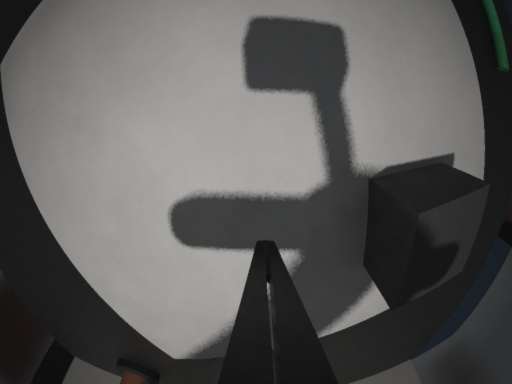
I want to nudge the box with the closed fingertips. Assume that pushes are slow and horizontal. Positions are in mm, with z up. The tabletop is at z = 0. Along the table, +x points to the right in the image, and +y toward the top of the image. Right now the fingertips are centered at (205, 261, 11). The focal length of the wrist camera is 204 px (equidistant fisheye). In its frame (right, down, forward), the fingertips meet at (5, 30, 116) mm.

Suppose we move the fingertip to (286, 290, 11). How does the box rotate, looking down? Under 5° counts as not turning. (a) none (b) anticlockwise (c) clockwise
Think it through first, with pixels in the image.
The push goes from (265, 244) to (393, 196).
In the image, it goes mostly right.
The center of mass is at (425, 231). Projected to the push's height, it's at (414, 222).
The push's line passes above the center of mass.
Pushing right, above the center of mass, turns it clockwise.
Answer: c

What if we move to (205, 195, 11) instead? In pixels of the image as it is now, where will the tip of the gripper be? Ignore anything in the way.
(262, 310)
